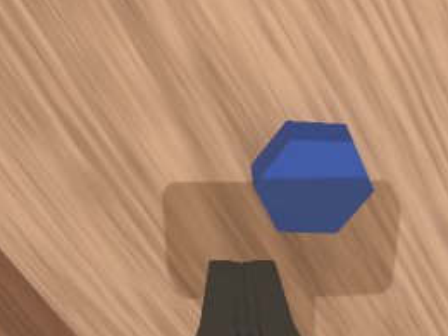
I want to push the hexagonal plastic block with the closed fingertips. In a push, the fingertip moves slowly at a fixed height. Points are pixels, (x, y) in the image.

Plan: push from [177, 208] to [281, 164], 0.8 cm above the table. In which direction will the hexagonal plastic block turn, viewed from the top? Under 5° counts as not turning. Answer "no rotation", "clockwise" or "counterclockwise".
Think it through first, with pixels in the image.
In the image, it goes mostly right.
The center of mass is at [311, 178].
The push's line passes above the center of mass.
Pushing right, above the center of mass, turns it clockwise.
Answer: clockwise
